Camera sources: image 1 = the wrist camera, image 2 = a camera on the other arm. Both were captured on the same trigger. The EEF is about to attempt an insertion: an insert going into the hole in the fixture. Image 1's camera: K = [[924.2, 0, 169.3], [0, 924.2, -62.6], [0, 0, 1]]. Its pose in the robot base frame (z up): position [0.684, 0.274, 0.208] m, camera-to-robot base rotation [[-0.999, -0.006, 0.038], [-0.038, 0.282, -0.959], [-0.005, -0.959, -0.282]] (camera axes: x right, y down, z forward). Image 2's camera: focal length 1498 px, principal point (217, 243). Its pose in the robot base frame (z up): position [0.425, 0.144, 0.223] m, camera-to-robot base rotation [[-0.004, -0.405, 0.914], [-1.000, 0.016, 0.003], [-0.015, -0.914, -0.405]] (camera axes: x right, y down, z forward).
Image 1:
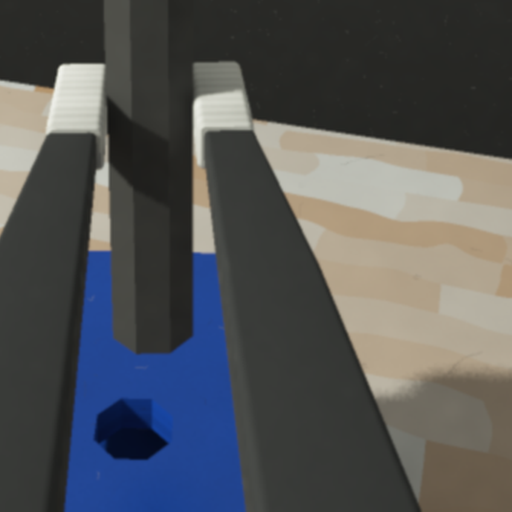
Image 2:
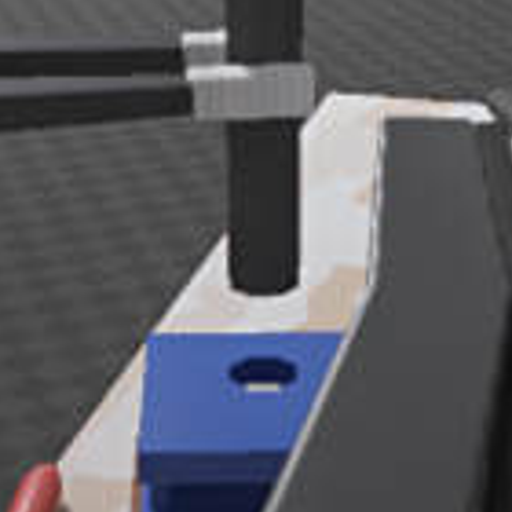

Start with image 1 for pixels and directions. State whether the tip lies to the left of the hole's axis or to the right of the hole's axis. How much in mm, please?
Right, 3.7 mm
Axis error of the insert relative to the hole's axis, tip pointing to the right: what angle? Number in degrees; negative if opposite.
0
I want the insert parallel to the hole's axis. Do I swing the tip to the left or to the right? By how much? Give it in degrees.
0°
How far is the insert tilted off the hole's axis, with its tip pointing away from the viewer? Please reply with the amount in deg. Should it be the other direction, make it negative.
0
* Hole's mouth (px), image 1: (133, 427)
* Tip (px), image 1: (152, 325)
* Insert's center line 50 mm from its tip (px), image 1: (149, 65)
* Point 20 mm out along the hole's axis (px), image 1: (131, 336)
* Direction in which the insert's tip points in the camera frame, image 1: [0.01, 0.96, 0.28]
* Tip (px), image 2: (263, 282)
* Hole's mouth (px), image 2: (263, 372)
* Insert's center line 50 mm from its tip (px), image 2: (263, 36)
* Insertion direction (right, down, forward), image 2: [0.02, 0.91, 0.41]
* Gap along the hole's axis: 22.4 mm
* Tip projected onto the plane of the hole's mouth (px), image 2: (264, 381)
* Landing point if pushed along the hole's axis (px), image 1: (154, 428)
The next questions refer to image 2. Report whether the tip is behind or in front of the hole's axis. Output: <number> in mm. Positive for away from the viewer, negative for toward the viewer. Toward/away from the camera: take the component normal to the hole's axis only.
-3.8
